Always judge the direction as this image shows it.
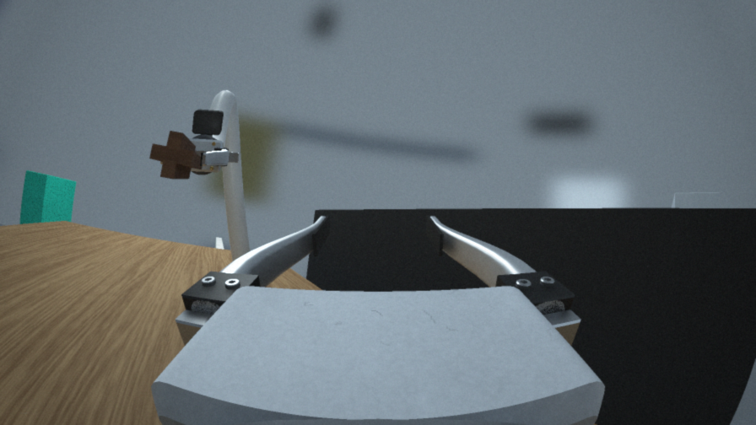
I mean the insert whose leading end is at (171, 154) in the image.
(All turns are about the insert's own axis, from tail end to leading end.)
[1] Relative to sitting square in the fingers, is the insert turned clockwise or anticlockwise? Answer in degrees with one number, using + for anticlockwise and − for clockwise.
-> -7
